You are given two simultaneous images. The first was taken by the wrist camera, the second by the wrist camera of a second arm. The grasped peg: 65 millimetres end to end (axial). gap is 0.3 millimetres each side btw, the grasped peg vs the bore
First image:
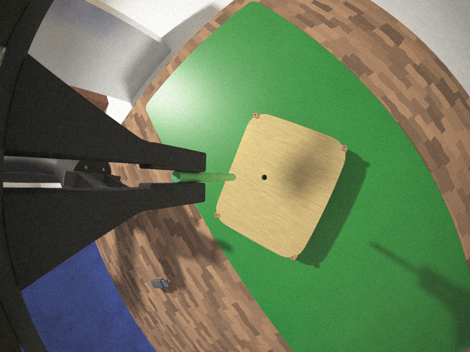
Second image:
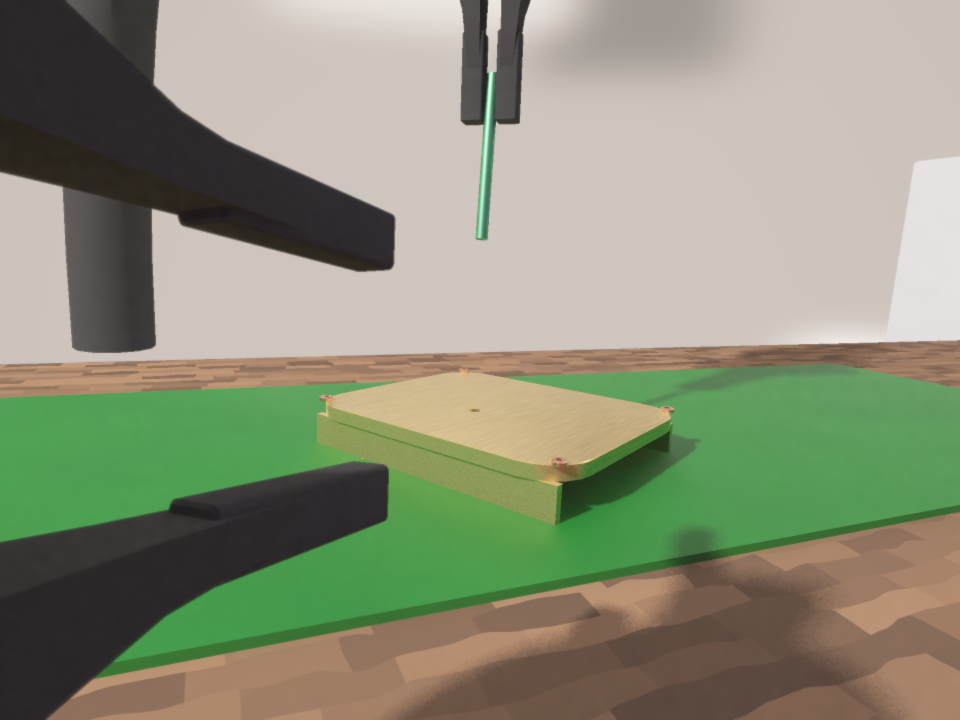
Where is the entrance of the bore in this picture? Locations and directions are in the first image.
(264, 177)

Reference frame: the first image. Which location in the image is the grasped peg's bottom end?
(232, 177)

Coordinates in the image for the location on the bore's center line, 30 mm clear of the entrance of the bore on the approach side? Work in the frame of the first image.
(253, 177)

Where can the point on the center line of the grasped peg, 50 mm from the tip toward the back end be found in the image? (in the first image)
(195, 177)

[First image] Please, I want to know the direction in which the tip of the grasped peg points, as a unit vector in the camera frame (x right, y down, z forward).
[0.33, 0.01, 0.94]

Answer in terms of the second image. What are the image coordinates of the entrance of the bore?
(474, 410)

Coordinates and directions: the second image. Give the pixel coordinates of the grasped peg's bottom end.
(481, 239)

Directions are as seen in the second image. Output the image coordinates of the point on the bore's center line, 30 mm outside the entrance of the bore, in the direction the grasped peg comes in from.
(477, 341)

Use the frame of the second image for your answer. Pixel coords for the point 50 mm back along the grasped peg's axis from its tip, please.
(490, 113)

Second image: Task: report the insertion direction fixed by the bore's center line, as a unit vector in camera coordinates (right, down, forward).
[-0.04, 0.98, 0.18]

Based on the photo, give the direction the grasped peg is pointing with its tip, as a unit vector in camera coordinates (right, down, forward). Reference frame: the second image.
[-0.07, 1.00, 0.07]

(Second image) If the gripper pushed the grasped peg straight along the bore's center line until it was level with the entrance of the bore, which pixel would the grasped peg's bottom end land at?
(474, 410)

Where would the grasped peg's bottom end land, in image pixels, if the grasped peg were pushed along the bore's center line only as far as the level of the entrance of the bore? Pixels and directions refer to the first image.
(264, 177)

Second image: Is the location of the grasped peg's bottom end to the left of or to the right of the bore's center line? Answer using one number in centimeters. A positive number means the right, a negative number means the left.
0.00

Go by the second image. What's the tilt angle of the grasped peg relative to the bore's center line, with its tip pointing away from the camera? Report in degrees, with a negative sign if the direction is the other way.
-6

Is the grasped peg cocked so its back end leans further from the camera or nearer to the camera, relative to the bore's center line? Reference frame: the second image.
Further

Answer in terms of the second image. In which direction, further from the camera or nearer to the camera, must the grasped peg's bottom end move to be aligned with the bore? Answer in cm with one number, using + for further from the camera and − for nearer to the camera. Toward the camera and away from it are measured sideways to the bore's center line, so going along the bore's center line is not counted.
0.00

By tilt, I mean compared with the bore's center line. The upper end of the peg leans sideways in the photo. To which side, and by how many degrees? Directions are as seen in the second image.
Right, 2°

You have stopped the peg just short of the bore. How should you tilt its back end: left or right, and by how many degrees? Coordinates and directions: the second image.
Left, 2°
